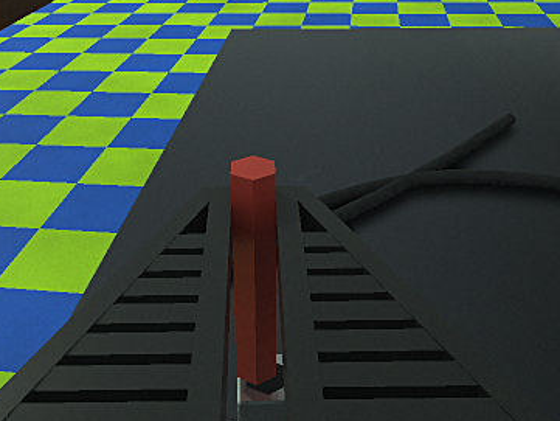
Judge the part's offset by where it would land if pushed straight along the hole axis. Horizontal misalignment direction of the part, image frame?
left
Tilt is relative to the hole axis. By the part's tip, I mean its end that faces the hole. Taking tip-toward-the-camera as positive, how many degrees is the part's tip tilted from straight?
-2 degrees
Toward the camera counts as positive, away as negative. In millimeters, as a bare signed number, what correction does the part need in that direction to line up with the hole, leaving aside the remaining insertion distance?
0.7
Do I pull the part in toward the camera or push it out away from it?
Pull it in toward the camera, 0.7 mm.
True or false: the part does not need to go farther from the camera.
True
